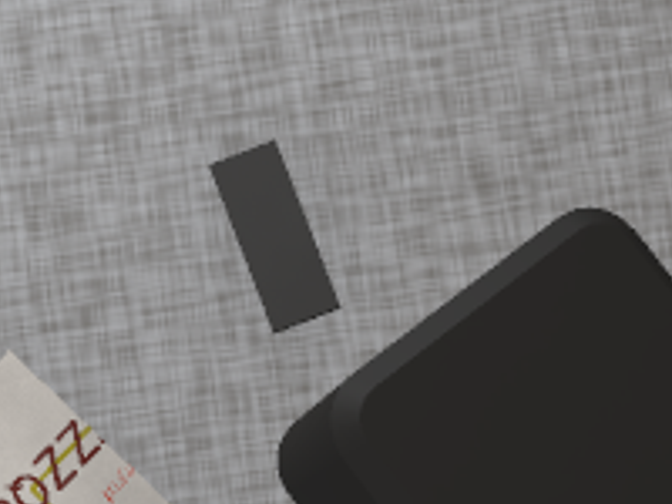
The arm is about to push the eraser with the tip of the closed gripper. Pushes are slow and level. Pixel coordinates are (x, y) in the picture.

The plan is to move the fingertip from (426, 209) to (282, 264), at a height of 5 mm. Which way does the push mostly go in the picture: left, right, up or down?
left

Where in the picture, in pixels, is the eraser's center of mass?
(274, 237)

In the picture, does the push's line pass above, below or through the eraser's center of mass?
Below it

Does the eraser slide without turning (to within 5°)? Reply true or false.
false
